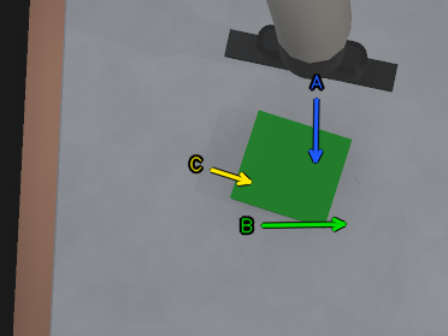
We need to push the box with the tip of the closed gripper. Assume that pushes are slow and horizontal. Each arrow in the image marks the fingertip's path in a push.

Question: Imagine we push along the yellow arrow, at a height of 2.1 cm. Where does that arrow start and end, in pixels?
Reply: From (212, 170) to (249, 181)

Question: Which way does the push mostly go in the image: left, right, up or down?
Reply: right

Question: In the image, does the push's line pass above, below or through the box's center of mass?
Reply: Below it

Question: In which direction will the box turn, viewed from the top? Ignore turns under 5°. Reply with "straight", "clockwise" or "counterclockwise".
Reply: counterclockwise
